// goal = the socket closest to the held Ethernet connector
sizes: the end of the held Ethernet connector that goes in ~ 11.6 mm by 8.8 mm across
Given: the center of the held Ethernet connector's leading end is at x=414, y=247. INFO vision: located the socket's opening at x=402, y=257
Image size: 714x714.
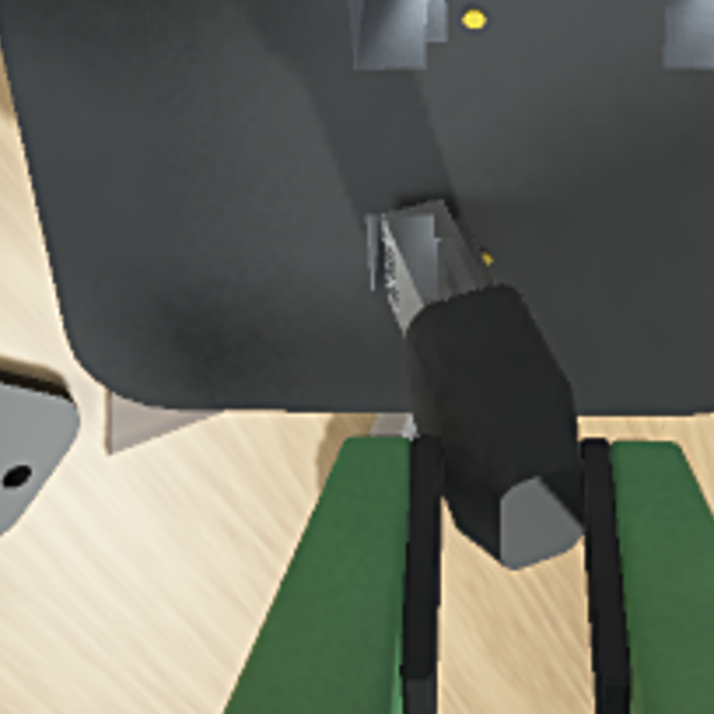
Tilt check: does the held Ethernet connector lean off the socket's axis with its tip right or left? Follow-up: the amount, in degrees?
Left, 22°

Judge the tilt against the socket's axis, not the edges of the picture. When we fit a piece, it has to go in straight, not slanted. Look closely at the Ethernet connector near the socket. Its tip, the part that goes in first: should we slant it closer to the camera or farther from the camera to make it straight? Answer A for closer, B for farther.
A

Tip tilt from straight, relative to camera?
3° away from the camera.

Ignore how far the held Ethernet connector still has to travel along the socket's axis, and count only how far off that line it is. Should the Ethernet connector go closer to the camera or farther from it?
Farther

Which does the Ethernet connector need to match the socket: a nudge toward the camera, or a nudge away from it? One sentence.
It needs a nudge away from the camera.

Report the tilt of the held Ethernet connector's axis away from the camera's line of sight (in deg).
46°

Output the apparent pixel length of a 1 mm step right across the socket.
9.2

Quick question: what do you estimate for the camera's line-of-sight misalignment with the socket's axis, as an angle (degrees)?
45°

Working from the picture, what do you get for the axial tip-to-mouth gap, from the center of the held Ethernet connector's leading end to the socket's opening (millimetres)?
2.1 mm

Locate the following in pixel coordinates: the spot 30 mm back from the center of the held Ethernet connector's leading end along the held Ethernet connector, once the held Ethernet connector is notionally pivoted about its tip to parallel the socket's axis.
x=395, y=508

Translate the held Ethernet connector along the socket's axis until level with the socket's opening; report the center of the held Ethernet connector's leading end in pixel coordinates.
x=415, y=232
